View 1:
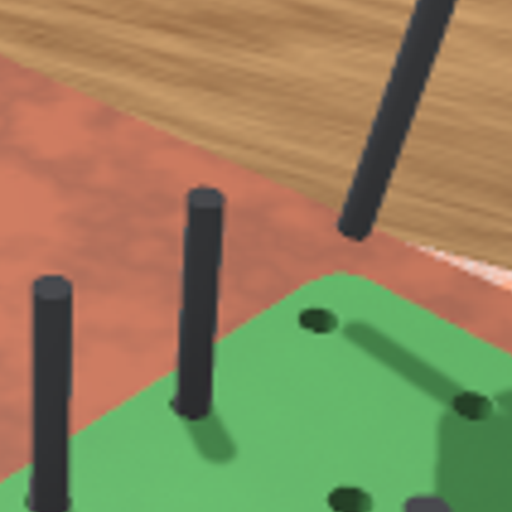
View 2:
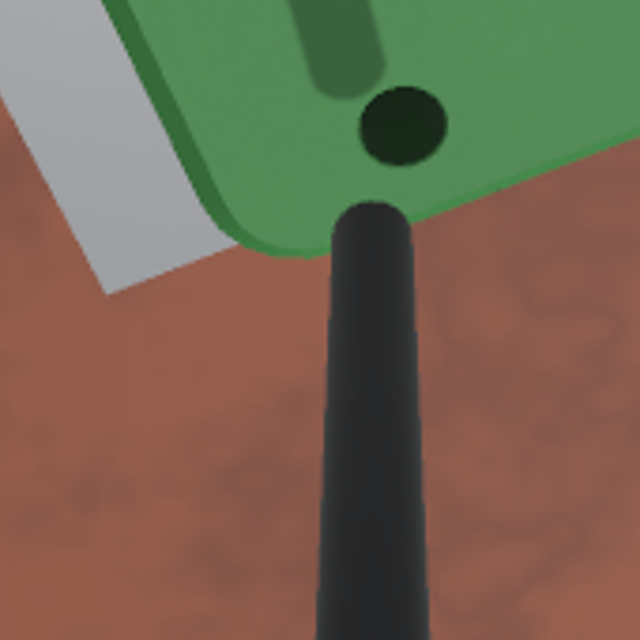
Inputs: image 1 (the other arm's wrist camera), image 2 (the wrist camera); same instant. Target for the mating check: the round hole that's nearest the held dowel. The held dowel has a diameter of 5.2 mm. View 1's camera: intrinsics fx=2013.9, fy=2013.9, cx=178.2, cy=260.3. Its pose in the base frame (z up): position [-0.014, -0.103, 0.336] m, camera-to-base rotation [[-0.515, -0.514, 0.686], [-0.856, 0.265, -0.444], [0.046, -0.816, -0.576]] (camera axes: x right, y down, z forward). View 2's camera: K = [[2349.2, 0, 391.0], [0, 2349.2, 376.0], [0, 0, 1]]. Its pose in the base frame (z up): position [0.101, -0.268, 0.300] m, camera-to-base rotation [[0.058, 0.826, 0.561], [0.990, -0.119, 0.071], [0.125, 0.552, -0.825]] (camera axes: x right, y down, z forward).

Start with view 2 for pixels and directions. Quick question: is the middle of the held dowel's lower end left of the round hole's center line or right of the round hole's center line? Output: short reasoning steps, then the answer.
Tip at x=372, y=238, round hole at x=402, y=127
Gap along the axis ≈ 15.8 mm
Pushed straight in, it lands at x=345, y=124
Its miss has a component of 54.7 px left
Scale that way ≈ 14.3 px/mm
Offset = 54.7 / 14.3 = 3.8 mm
Answer: Left
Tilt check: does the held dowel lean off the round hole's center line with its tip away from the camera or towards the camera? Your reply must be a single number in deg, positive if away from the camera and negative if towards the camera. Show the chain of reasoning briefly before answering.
Tip at x=372, y=238
30 mm back along its center line: x=372, y=446
If it were straight, that would be at x=438, y=519
The difference has a component of 80.6 px towards the camera
At about 15.03 px/mm, that's 80.6 / 15.03 = 5.4 mm
Its back end leans asin(5.4 / 30) = 10° that way, so its tip points away from the camera
Answer: 10
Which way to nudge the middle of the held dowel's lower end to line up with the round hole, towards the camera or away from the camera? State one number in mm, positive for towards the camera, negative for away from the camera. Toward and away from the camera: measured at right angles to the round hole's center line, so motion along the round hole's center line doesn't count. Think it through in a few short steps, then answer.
View 2: tip at x=372, y=238, round hole at x=402, y=127
View 1: tip at x=353, y=228, round hole at x=319, y=319
Let g be the gap along the axis, d the offset away from view 2's camera, and s the offset to the right in view 2
s ≈ -3.8 mm
In view 2 it looks 6.3 mm out along the axis: 0.48 g + 0.88 d + 0.02 s = 6.3
In view 1 it looks 13.8 mm out along the axis: 0.8 g + 0.4 d - 0.44 s = 13.8
Solving: g = 15.9 mm, d = -1.4 mm
Answer: -1.4
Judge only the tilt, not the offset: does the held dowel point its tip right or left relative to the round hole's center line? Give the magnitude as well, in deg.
5° right
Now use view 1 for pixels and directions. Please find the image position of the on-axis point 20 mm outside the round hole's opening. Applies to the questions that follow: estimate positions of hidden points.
x=331, y=209
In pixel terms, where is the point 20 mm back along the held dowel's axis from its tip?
x=392, y=121
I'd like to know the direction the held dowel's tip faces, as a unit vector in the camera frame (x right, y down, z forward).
[-0.22, 0.74, 0.63]
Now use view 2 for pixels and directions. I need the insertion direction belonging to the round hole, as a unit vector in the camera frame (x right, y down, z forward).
[-0.13, -0.55, 0.82]
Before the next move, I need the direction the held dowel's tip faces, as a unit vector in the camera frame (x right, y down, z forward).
[-0.01, -0.42, 0.91]
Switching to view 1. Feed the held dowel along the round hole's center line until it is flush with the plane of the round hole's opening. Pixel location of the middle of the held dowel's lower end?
x=343, y=315
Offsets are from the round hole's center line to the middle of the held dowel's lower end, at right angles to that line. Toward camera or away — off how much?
1.9 mm away from the camera.
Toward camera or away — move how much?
1.9 mm toward the camera.
